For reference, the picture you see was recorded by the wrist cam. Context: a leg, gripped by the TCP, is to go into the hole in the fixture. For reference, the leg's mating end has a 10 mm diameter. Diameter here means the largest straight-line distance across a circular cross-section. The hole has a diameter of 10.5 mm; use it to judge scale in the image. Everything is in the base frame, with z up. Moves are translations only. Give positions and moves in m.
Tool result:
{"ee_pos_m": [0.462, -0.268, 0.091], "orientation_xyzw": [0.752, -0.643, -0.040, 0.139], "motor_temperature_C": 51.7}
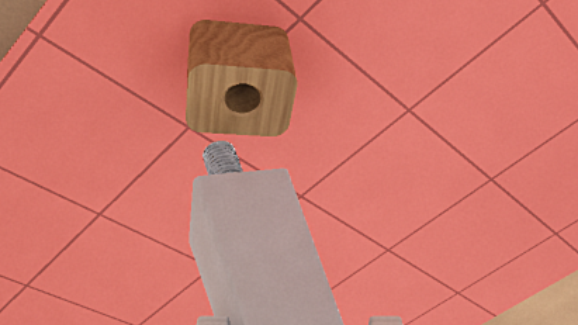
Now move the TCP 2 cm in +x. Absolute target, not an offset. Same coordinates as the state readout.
[0.482, -0.268, 0.091]
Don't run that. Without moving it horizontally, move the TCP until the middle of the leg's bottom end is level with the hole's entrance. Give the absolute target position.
[0.462, -0.268, 0.086]
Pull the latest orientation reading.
[0.752, -0.643, -0.040, 0.139]
